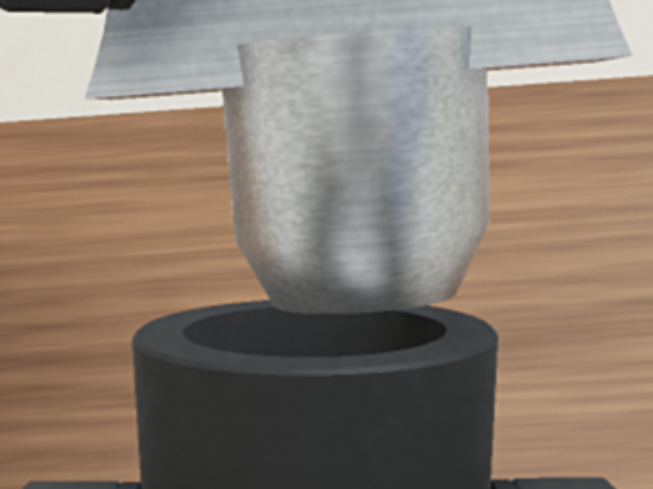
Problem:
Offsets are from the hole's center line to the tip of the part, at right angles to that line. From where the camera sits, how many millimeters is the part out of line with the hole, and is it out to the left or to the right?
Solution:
4.4 mm, to the right

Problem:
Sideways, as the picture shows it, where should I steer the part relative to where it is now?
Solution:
Further left

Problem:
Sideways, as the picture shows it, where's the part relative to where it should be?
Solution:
Too far right

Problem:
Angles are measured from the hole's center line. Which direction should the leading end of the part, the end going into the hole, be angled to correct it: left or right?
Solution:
left

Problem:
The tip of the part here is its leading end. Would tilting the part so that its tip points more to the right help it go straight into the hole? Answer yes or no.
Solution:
no

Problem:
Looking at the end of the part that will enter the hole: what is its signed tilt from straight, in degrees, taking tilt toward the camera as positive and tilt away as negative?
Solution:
2°

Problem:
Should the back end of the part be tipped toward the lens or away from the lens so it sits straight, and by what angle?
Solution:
Toward the lens, 2°

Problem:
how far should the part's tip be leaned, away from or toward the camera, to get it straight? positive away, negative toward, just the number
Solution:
+2°
